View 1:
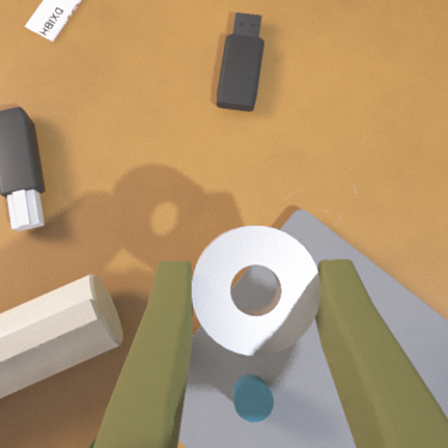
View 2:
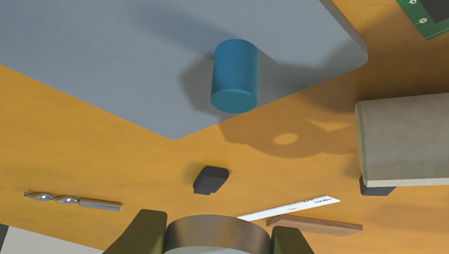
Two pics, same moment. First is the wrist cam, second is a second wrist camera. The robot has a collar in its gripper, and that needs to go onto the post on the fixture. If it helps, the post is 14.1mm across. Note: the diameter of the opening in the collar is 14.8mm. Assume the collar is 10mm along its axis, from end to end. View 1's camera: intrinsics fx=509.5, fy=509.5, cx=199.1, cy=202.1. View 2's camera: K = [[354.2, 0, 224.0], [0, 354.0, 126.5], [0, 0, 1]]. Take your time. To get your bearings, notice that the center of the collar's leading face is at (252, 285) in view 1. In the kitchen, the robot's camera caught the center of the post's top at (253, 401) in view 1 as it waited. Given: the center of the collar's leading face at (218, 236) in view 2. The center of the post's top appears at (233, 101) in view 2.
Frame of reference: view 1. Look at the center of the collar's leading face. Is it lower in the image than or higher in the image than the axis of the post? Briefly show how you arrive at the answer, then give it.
Leading end at (252, 285), post at (253, 401)
Gap along the axis ≈ 32.5 mm
Pushed straight on, it lands at (247, 290)
Its miss has a component of 110.7 px up in the image
Scale that way ≈ 2.88 px/mm
Offset = 110.7 / 2.88 = 38.4 mm
Answer: Higher
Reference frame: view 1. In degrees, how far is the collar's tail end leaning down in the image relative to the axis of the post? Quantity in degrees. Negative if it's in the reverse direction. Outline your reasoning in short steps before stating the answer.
Leading end at (252, 285)
10 mm back along its center line: (255, 290)
If it were straight, that would be at (254, 284)
The difference has a component of 6.3 px down in the image
At about 3.54 px/mm, that's 6.3 / 3.54 = 1.8 mm
Its tail end leans asin(1.8 / 10) = 10° that way, so its leading end points up in the image
Answer: +10
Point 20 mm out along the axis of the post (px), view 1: (257, 412)
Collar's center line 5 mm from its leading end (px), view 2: (216, 250)
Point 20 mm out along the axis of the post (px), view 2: (230, 164)
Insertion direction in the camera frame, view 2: [0.06, -0.89, 0.46]
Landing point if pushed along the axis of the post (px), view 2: (223, 151)
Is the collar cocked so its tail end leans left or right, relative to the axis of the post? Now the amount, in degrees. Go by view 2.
1° left
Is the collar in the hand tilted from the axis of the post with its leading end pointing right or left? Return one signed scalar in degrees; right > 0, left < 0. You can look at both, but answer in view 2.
+1
